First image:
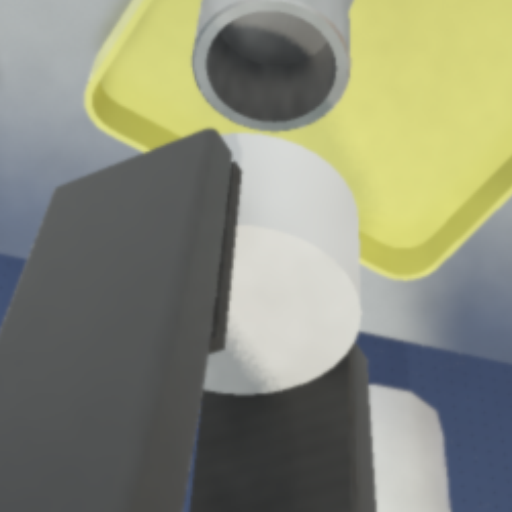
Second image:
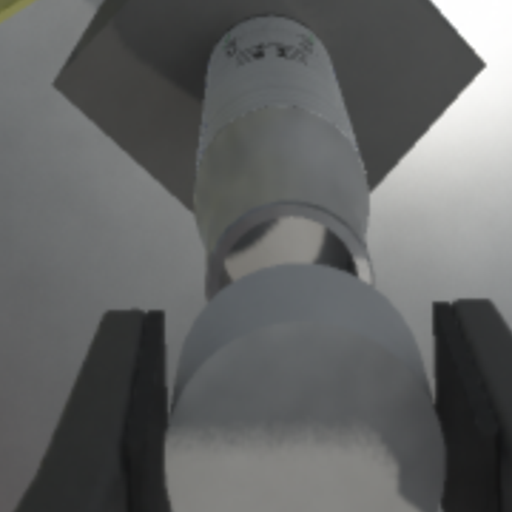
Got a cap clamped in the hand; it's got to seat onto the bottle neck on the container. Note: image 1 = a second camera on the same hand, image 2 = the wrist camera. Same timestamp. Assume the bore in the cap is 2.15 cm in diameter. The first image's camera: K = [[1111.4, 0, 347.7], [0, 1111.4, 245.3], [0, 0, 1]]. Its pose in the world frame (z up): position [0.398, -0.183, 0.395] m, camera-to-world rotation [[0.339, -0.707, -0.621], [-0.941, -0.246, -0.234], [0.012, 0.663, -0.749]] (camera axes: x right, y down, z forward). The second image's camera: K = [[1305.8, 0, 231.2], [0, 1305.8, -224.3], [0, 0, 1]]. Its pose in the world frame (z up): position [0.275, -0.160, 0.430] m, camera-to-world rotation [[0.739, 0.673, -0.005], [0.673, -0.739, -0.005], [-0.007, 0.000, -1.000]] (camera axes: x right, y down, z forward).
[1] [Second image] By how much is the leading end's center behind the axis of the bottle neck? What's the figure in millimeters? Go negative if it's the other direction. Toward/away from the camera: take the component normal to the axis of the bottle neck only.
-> -1.7

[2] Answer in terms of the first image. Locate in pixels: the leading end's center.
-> (246, 220)

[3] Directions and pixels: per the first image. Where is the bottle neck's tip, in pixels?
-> (271, 68)

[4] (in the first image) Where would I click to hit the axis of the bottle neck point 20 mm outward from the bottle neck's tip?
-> (264, 162)

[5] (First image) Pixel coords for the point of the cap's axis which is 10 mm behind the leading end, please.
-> (241, 285)

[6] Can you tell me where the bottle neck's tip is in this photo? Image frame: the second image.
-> (289, 286)

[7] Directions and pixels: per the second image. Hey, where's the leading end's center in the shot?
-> (300, 387)

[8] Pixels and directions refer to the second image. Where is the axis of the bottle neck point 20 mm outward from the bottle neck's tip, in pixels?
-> (296, 360)

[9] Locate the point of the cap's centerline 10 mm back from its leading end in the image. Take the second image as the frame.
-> (303, 437)

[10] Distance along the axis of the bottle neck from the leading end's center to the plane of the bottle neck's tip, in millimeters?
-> 29.6 mm

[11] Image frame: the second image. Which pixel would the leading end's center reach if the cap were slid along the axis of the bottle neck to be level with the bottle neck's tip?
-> (289, 272)

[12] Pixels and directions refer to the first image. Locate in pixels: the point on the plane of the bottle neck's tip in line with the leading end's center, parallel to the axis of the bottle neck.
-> (259, 73)

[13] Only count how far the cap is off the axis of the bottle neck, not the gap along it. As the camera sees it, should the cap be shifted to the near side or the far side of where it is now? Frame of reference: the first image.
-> the near side
